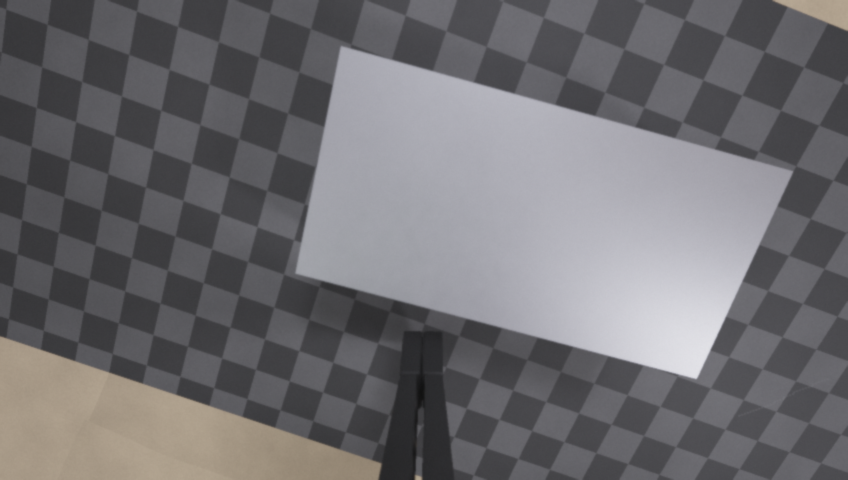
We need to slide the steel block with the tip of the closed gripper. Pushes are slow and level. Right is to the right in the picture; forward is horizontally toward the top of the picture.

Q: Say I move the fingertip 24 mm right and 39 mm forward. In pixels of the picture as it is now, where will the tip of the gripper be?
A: (499, 238)

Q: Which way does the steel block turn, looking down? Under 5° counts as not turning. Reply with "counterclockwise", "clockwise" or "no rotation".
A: no rotation

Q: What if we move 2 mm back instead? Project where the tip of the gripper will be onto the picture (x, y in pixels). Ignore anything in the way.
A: (423, 354)
